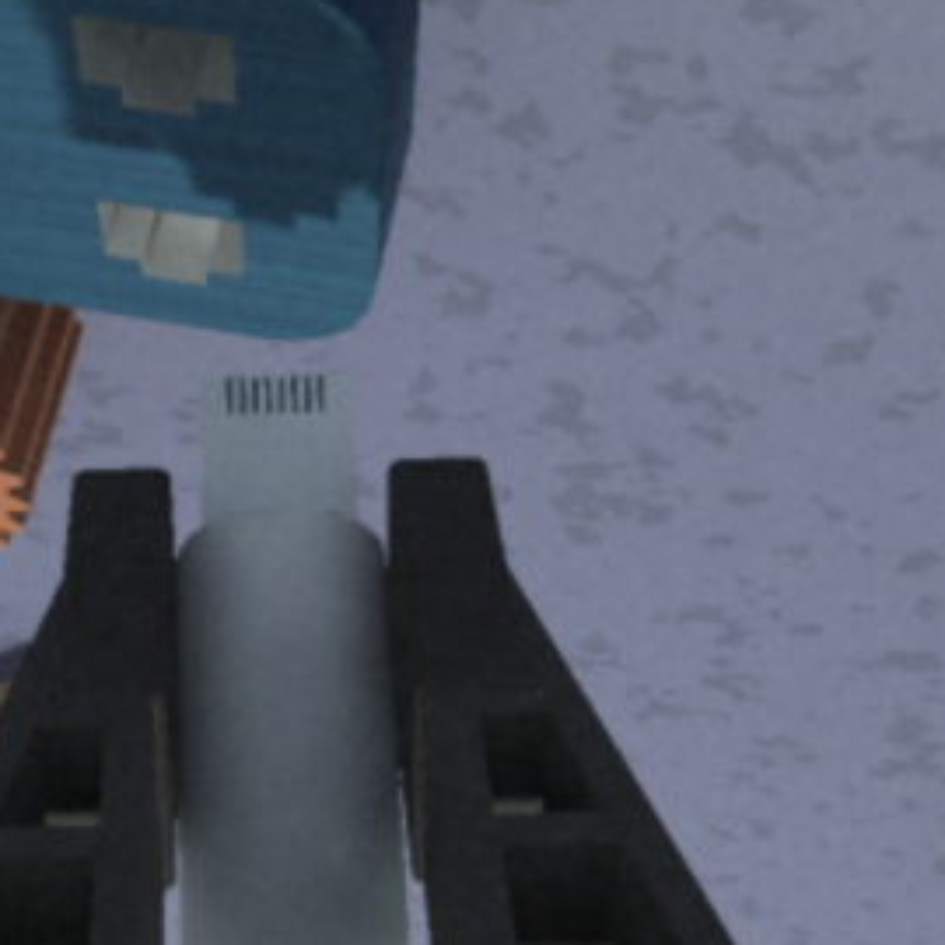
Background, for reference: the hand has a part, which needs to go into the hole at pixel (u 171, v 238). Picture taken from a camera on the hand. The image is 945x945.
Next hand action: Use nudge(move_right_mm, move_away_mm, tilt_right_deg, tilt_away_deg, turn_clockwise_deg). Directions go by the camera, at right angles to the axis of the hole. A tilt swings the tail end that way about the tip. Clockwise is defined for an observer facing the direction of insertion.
nudge(-11.5, 7.1, -13, 6, 0)

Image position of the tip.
(274, 397)

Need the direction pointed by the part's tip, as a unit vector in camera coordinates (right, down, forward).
[-0.01, -0.86, 0.50]

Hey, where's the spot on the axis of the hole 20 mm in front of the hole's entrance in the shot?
(114, 435)

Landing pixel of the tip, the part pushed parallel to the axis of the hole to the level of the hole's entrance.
(318, 226)

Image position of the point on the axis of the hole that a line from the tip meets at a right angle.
(123, 404)

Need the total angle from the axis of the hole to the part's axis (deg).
14°
